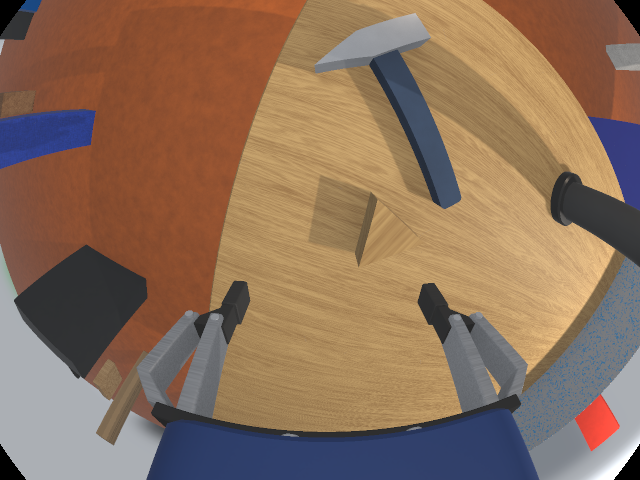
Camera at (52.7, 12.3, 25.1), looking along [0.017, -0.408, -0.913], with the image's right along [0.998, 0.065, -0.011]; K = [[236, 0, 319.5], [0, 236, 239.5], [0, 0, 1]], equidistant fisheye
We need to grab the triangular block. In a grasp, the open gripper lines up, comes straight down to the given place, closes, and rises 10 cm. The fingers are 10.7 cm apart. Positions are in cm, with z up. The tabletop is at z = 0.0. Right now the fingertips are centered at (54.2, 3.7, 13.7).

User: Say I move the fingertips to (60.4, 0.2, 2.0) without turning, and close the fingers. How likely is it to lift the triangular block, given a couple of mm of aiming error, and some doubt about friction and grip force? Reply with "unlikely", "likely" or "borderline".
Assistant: borderline
